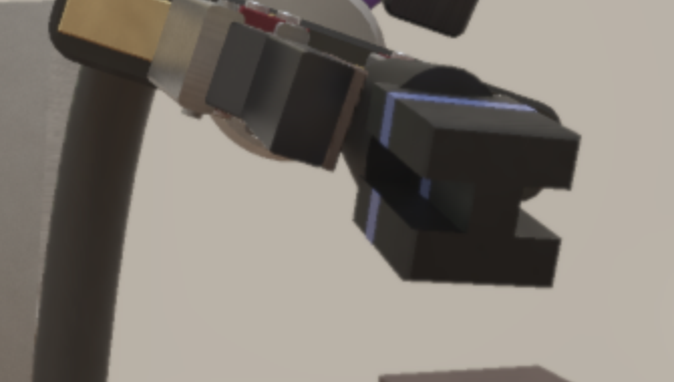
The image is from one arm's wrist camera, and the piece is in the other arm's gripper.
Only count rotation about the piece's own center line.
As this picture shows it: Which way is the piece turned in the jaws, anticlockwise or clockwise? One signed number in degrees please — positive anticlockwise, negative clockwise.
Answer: 12
